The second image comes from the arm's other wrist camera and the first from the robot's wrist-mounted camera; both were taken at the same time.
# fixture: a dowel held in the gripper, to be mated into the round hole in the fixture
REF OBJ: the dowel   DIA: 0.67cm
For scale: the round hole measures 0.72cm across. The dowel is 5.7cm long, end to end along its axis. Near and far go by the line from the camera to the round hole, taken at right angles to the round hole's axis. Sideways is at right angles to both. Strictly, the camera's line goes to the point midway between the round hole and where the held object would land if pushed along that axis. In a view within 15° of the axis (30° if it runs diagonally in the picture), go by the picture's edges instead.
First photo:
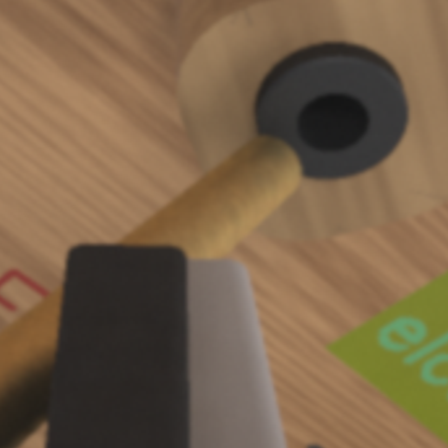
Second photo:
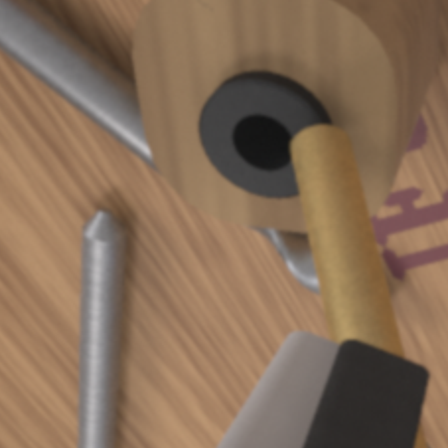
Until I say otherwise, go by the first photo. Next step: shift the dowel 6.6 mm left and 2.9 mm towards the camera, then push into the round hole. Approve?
Not yet. That move goes the wrong way. Swing the dowel's back end 25° right and 20° away from the camera, pivoting on its tip. Shift the dowel 6.6 mm right and 2.9 mm towards the camera. Then push it straight in.
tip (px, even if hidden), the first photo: (271, 165)
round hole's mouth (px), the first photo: (332, 123)
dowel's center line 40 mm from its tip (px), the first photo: (45, 357)
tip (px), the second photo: (320, 141)
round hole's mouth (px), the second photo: (263, 143)
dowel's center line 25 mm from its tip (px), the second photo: (363, 330)
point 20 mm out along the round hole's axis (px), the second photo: (200, 233)
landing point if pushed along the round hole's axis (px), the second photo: (323, 135)
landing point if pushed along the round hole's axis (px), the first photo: (270, 156)
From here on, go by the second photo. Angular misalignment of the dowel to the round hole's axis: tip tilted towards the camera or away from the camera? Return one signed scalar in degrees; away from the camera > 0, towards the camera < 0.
-9
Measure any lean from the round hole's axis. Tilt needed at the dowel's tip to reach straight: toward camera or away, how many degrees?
Away, 9°
